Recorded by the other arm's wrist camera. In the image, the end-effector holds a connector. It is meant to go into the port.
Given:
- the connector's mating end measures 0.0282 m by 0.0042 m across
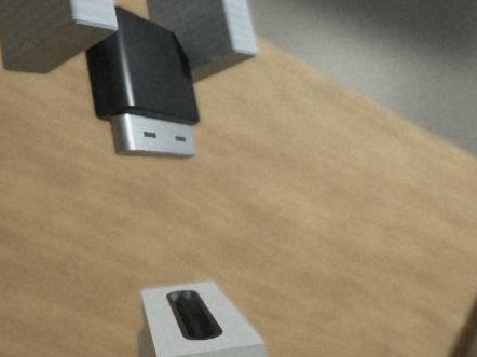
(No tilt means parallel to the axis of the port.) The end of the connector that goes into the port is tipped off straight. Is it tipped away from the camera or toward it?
toward
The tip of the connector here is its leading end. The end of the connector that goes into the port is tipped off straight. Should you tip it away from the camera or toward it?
away
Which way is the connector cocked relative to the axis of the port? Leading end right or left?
Right
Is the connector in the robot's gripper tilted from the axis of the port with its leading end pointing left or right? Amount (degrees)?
6 degrees right
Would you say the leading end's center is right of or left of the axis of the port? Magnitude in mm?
3.5 mm left
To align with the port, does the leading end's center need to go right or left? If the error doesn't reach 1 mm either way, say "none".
Right
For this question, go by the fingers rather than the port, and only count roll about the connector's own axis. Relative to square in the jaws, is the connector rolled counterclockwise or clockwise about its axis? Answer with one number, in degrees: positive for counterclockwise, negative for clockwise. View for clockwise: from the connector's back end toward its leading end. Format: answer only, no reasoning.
16
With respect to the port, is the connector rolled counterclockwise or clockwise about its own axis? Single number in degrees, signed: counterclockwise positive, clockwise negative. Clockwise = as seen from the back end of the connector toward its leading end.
-35
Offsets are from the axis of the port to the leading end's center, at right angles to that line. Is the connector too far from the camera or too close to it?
Too far from the camera, by 10.8 mm.
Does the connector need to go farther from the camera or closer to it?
Closer to the camera, by 10.8 mm.
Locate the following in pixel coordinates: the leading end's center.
(160, 155)
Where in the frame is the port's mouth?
(191, 311)
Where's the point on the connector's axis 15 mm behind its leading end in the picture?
(147, 85)
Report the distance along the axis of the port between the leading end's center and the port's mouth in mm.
28.2 mm
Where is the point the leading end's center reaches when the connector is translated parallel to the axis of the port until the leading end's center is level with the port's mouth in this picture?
(171, 297)
